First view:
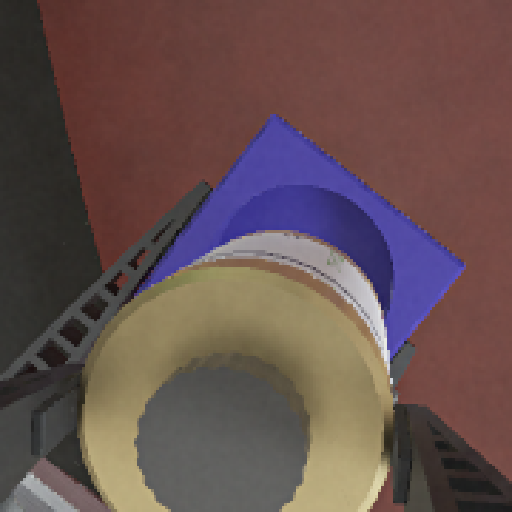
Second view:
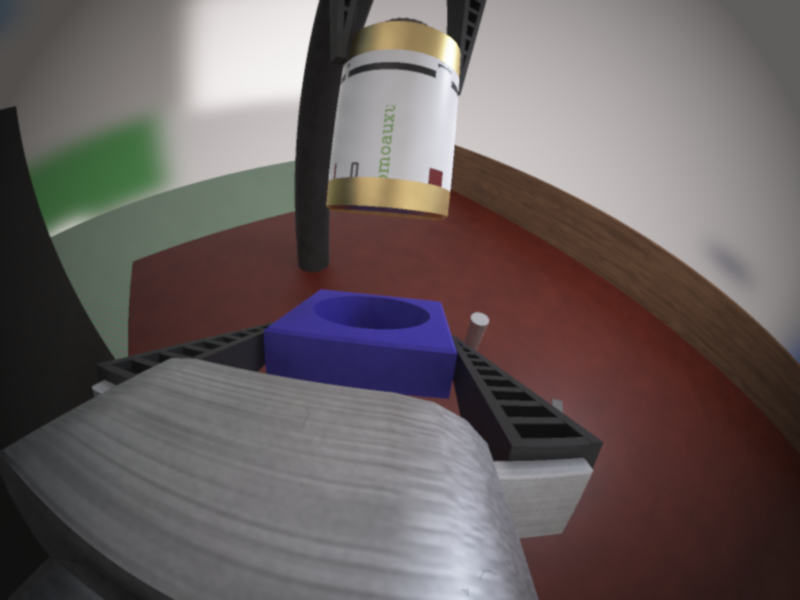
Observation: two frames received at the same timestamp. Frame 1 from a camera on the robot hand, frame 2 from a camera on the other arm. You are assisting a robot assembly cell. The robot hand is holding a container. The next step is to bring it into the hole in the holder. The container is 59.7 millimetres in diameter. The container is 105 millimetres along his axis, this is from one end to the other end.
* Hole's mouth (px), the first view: x=298, y=280
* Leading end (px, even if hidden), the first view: x=279, y=335
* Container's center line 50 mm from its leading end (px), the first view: x=257, y=376
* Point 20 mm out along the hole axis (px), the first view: x=293, y=288
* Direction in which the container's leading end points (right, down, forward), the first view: [0.03, -0.16, 0.99]
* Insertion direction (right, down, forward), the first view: [0.03, -0.17, 0.99]
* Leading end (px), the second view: x=386, y=214
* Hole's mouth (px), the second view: x=371, y=309
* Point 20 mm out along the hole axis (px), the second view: x=374, y=273
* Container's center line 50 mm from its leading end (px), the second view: x=396, y=118
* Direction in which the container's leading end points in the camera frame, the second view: [-0.09, 0.97, 0.23]
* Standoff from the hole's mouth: 51.5 mm
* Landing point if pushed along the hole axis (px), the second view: x=377, y=314
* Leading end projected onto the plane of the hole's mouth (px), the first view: x=293, y=306
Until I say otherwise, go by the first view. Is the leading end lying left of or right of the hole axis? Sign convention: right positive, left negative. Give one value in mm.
-1.5
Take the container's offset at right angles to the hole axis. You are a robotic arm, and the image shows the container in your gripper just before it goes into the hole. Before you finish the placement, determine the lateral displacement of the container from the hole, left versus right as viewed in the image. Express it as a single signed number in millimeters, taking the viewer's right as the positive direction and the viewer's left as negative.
-1.5 mm
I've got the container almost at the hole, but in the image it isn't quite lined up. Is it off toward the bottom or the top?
bottom
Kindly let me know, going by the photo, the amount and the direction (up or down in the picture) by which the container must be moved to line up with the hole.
Up, 9.0 mm
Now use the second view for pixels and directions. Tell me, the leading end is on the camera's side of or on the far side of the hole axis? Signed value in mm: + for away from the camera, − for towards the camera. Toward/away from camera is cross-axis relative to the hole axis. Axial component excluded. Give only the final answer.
-8.4
